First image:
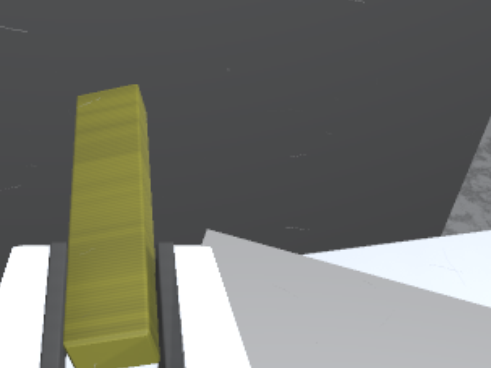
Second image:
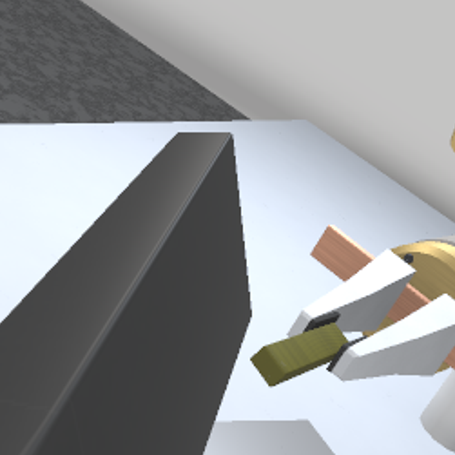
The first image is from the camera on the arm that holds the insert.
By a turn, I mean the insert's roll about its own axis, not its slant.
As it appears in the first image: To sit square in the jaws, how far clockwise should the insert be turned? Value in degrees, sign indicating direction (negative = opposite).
15
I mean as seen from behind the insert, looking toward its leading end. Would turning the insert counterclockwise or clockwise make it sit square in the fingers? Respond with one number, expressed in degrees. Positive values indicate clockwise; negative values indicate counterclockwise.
15
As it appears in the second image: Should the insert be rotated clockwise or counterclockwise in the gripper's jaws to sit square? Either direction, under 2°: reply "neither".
counterclockwise
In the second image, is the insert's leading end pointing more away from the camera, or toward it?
toward
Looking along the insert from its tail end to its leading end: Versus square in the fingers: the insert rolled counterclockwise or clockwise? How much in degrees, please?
counterclockwise, 15°
